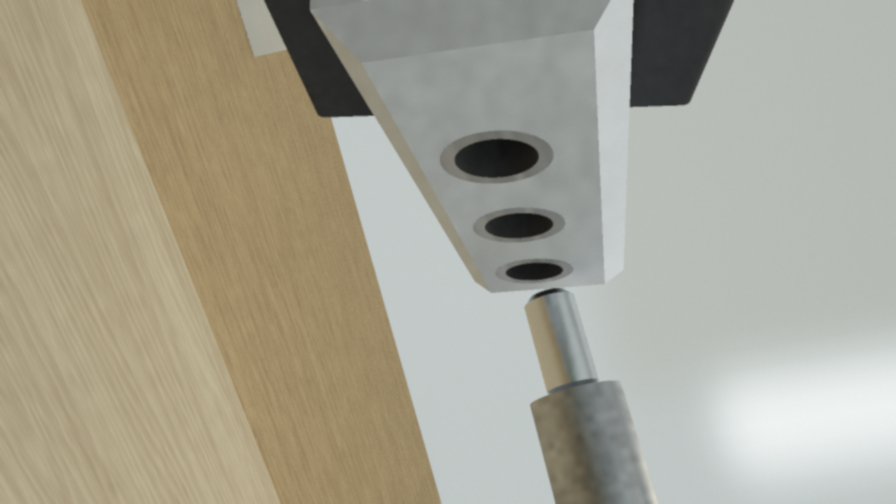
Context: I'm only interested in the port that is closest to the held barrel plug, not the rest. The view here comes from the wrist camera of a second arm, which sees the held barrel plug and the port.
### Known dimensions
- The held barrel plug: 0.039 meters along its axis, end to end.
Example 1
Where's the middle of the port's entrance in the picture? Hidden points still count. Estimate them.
[534, 271]
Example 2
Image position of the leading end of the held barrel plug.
[547, 294]
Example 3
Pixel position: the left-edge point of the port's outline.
[505, 273]
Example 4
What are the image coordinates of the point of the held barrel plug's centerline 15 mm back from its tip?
[586, 432]
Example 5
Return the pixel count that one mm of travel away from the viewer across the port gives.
2.9
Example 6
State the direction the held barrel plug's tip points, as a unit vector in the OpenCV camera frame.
[-0.22, -0.91, 0.35]
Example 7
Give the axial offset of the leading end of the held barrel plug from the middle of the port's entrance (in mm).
2.4 mm
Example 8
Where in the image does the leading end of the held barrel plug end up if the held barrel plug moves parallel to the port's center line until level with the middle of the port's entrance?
[545, 273]
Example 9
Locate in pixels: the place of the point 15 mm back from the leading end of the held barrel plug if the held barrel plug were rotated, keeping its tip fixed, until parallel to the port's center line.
[556, 437]
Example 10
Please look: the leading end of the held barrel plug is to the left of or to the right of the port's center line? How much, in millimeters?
Right, 1.2 mm
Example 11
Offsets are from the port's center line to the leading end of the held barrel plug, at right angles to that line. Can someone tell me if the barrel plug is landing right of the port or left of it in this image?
It's landing right of it.
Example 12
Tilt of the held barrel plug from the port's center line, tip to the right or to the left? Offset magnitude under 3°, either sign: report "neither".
Left
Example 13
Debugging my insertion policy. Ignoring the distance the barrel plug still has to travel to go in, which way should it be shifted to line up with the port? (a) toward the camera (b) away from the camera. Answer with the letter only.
a
